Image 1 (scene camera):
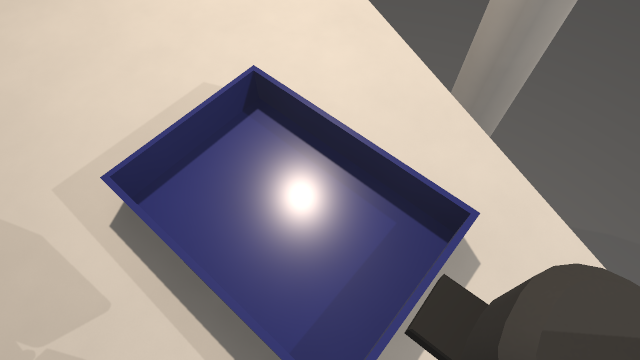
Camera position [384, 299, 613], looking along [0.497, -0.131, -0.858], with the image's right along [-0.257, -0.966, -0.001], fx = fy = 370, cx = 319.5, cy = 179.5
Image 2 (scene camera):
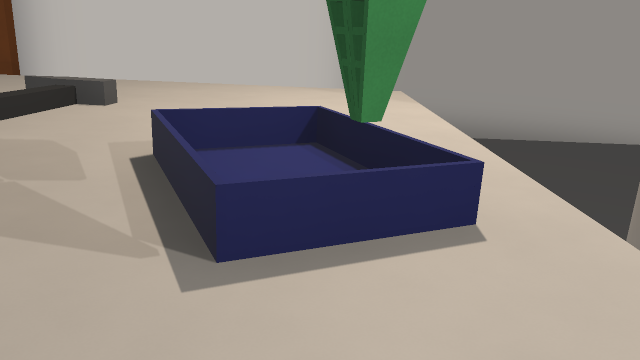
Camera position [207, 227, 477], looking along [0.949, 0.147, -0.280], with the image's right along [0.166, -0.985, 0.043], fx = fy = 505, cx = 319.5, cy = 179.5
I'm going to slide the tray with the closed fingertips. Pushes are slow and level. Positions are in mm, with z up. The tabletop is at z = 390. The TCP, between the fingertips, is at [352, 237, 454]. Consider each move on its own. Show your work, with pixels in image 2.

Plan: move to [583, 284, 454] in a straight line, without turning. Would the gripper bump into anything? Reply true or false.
Path of the gripper's tip: [365, 120] to [328, 66]
Height above the table: 64 mm to 64 mm
Nothing is in the way.
Answer: false

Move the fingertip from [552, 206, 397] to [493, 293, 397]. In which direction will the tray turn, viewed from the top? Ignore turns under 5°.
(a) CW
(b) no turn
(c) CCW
Center of mass: [286, 167]
Path: [429, 160] to [286, 171]
Looking along the push, its line passes 2 mm right of the center of mass.
That leaves almost no lever to turn it.
Answer: b

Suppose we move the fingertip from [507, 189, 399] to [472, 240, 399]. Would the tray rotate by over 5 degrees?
Center of mass: [286, 167]
Path: [461, 176] to [370, 185]
Looking along the push, its line passes 45 mm left of the center of mass.
Pushing on the left turns it clockwise.
Answer: Yes.
